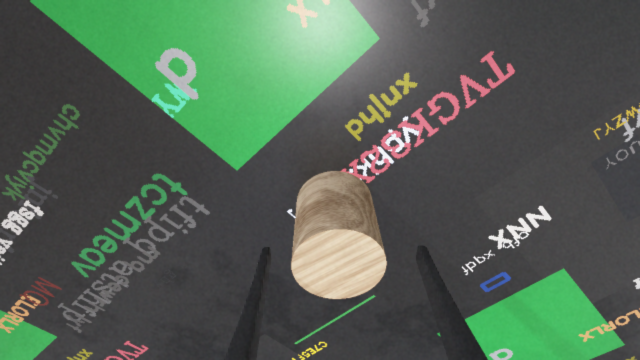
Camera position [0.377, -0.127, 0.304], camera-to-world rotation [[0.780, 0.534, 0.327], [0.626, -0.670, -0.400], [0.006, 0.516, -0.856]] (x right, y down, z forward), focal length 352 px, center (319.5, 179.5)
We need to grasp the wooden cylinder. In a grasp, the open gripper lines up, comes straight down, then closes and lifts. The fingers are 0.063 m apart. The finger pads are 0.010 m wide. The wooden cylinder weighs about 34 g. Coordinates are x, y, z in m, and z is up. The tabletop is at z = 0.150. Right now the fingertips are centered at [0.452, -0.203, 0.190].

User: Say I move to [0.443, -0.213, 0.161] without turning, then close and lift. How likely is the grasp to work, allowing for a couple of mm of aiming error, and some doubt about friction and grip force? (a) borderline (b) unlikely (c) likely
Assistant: a
